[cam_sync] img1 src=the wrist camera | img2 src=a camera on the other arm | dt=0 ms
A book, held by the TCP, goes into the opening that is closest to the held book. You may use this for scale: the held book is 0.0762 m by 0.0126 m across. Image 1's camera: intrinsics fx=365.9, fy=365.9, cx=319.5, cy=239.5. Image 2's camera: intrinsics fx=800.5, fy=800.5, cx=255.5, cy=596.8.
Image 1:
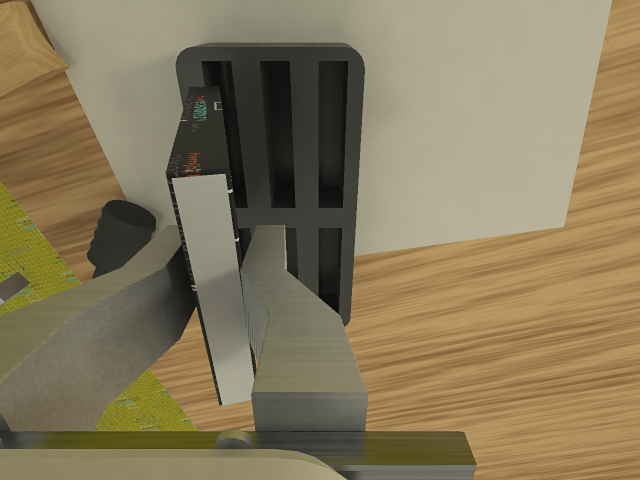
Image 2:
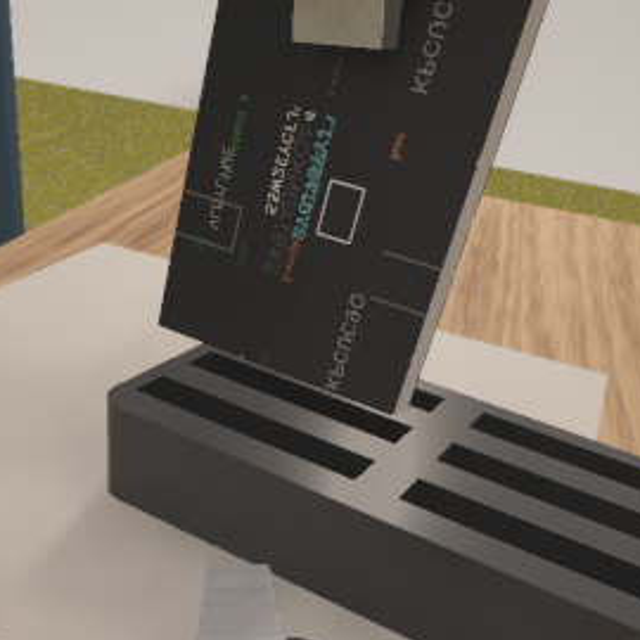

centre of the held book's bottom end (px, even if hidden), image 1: (217, 169)
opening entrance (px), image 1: (226, 142)
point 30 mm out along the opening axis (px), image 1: (213, 161)
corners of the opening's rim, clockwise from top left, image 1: (201, 61), (231, 60), (247, 208), (223, 208)
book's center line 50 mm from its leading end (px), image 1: (219, 215)
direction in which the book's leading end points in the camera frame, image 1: [-0.25, -0.51, 0.82]
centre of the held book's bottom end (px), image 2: (278, 366)
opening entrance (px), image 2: (251, 424)
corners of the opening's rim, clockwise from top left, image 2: (135, 389), (162, 375), (376, 461), (354, 480)
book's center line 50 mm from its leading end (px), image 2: (329, 172)
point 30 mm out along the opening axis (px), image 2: (263, 327)
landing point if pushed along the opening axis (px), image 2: (268, 433)
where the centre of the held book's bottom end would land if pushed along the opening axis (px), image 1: (226, 155)
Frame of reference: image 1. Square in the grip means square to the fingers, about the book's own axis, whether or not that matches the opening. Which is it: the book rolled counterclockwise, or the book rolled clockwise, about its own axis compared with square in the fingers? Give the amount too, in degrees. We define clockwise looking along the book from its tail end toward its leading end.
clockwise, 0.2 degrees
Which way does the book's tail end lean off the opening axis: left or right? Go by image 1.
right
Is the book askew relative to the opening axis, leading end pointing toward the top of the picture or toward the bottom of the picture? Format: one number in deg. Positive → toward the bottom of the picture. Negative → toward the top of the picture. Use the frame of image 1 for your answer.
-0.5
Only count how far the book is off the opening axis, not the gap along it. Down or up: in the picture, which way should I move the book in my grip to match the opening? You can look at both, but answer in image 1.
up
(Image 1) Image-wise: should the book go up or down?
Up
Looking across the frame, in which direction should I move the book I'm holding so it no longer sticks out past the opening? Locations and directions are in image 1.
To the right.
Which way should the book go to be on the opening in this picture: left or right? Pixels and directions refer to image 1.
right
